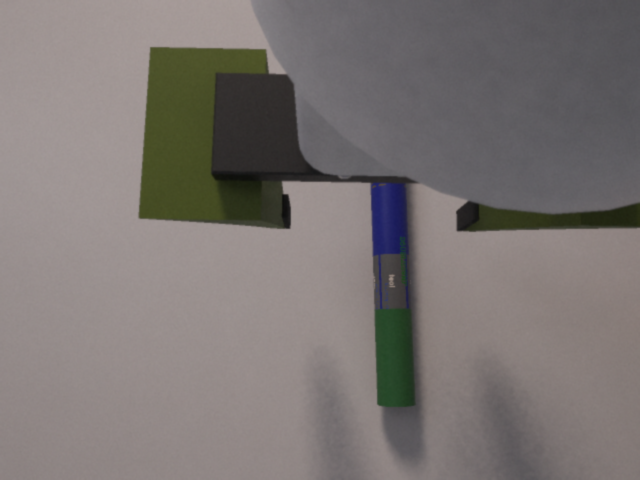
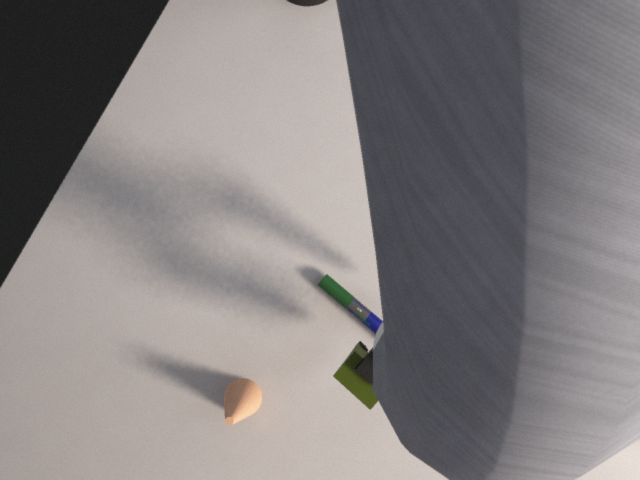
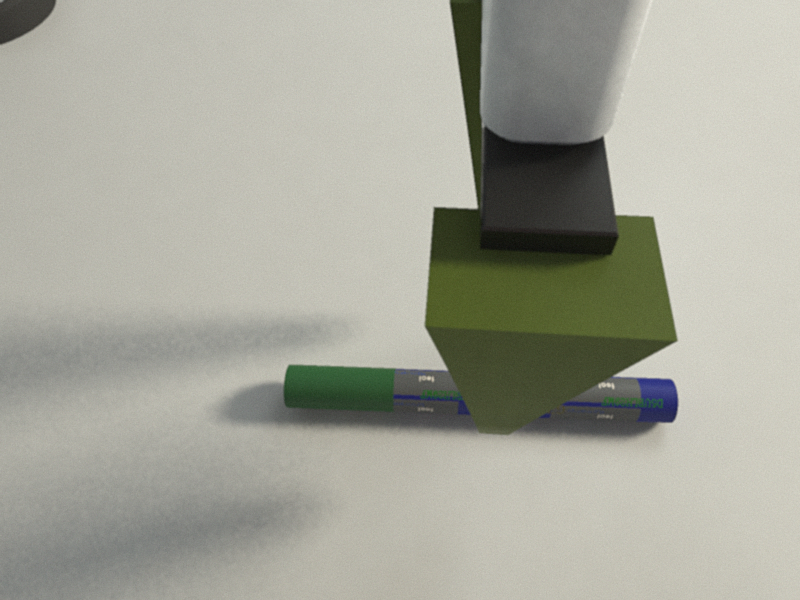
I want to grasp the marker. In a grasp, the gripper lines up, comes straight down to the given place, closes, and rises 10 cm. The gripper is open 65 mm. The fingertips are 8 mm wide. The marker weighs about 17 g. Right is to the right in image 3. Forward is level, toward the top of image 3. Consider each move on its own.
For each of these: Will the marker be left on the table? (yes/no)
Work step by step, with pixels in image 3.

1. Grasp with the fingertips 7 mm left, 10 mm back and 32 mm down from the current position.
Open fingertips: [467, 484] and [471, 325]
Their height above the table: 4 mm
Way in: clear.
The fingers overlap it by 12 mm from their tips.
Width at the pads: 15 mm
Once gripped, the pads press on it head-on.
Weight: about 17 g
Center of mass: [475, 393], 2 mm horizontally from the middle of where it's gripped
The pads can hold that.
Answer: no

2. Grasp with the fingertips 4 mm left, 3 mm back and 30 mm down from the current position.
Open fingertips: [474, 459] and [477, 305]
Their height above the table: 7 mm
Way in: clear.
The fingers overlap it by 9 mm from their tips.
Width at the pads: 15 mm
Once gripped, the pads press on it head-on.
Weight: about 17 g
Center of mass: [475, 393], 1 mm horizontally from the middle of where it's gripped
The pads can hold that.
Answer: no

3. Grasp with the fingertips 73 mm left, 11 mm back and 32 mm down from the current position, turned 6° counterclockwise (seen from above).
Open fingertips: [299, 327] and [284, 486]
Their height above the table: 5 mm
Way in: clear.
The fingers overlap it by 11 mm from their tips.
Width at the pads: 15 mm
Once gripped, the pads press on it head-on.
Weight: about 17 g
Center of mass: [475, 393], 68 mm horizontally from the middle of where it's gripped
The pads can hold that.
Answer: no

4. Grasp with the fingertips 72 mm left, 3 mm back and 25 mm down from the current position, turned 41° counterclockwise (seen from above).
Open fingertips: [254, 315] and [343, 438]
Their height above the table: 12 mm
Way in: clear.
The fingers overlap it by 5 mm from their tips.
They meet a corner or a slope.
That's too steep for friction to hold.
Answer: yes

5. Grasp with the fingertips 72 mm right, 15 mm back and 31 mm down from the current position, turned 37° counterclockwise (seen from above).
Open fingertips: [623, 341] and [759, 479]
Their height above the table: 6 mm
Way in: clear.
The fingers overlap it by 10 mm from their tips.
They only catch its edge, so the first finger pushes it aside.
Answer: yes

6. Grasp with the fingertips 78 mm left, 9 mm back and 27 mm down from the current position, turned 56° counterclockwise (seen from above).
Open fingertips: [219, 344] and [343, 441]
Their height above the table: 10 mm
Way in: clear.
The fingers overlap it by 6 mm from their tips.
They meet a corner or a slope.
That's too steep for friction to hold.
Answer: yes

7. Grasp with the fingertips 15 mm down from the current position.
Open fingertips: [489, 435] and [490, 278]
Their height above the table: 22 mm
Way in: clear.
Between the pads: nothing. They close 6 mm short of it.
Answer: yes

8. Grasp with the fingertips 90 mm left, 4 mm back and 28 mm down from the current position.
Open fingertips: [227, 463] and [267, 308]
Their height above the table: 9 mm
Way in: clear.
Between the pads: nothing. They close 11 mm to the side of it.
Answer: yes
